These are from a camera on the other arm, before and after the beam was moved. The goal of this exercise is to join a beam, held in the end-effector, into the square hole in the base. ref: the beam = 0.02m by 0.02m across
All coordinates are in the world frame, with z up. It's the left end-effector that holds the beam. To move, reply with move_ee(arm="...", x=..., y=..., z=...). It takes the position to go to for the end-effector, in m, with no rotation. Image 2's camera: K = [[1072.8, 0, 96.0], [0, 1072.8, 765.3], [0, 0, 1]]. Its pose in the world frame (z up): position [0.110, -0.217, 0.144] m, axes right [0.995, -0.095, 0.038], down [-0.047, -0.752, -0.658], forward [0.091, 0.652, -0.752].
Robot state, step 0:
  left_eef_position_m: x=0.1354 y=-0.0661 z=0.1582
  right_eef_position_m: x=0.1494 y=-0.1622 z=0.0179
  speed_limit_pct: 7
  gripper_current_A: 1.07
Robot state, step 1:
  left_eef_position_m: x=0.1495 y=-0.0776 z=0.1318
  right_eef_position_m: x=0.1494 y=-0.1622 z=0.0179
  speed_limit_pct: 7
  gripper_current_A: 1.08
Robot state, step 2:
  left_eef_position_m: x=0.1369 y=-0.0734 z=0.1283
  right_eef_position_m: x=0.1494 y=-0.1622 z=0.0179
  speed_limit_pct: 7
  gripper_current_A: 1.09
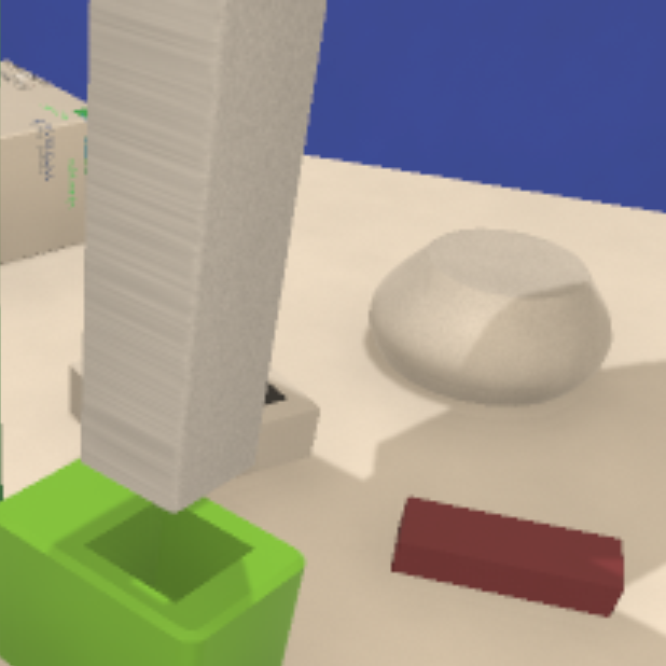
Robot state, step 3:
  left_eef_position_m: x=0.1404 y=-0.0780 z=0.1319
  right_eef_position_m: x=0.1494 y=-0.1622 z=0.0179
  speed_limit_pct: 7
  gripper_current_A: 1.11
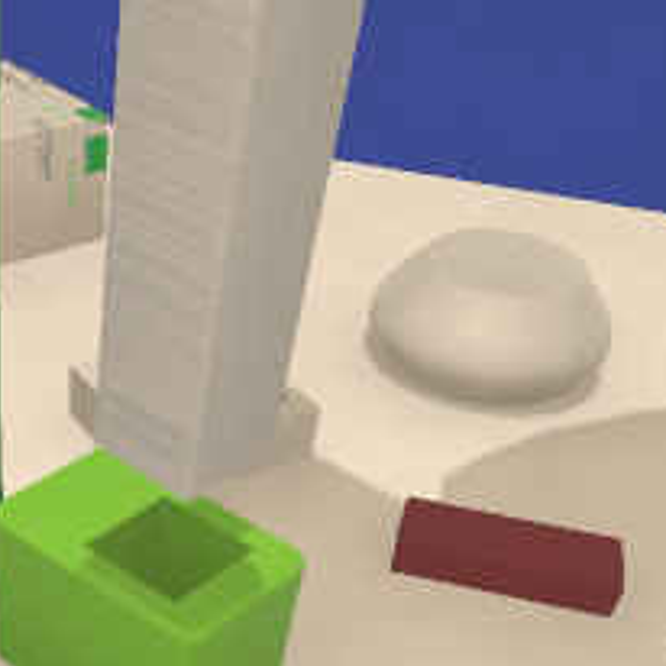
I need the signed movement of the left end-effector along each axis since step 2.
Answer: x=0.0035 y=-0.0046 z=0.0036

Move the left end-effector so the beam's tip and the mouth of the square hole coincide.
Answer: move_ee(arm="left", x=0.1404, y=-0.0761, z=0.1115)
